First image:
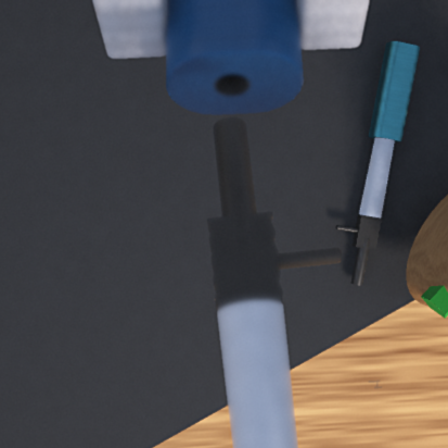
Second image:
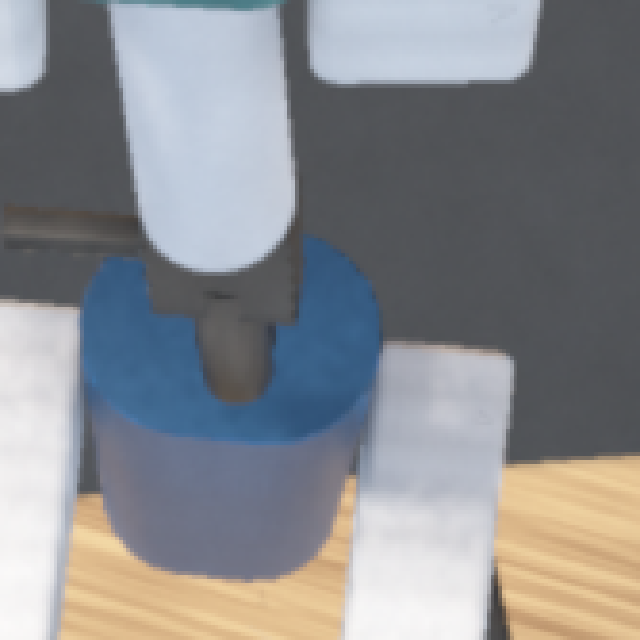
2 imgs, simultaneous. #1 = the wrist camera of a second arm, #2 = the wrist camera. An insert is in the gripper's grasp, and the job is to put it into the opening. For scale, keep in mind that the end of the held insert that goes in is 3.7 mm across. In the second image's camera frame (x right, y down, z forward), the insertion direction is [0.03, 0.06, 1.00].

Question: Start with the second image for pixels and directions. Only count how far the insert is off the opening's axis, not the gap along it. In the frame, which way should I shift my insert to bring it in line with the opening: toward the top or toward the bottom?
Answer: top
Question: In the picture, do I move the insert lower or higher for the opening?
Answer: Move it higher in the picture.
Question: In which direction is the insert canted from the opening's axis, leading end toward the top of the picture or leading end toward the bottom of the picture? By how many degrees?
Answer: 5 degrees down
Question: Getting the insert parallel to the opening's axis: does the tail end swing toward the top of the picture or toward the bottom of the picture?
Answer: Down
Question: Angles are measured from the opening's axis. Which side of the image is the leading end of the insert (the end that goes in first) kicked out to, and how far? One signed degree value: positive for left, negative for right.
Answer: -4°
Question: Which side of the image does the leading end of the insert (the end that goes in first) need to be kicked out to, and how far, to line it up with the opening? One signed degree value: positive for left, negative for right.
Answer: 4°
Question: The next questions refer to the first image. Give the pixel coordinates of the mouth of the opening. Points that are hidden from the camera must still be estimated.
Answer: (232, 85)
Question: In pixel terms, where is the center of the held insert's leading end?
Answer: (229, 125)
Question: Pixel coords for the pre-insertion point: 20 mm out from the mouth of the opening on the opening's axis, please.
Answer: (237, 233)
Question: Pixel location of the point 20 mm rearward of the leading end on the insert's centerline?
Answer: (248, 295)
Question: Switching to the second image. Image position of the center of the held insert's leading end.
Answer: (238, 371)
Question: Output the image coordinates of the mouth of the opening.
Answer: (235, 334)
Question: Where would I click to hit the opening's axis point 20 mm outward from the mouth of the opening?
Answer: (243, 216)
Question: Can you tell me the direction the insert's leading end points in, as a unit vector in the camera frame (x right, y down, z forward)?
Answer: [0.09, 0.15, 0.99]
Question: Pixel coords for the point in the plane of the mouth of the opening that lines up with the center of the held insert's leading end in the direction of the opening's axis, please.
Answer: (235, 414)
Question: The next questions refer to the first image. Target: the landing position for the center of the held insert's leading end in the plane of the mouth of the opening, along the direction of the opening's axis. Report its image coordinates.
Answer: (227, 61)
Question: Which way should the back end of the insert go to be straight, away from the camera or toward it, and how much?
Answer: Toward the camera, 5 degrees.
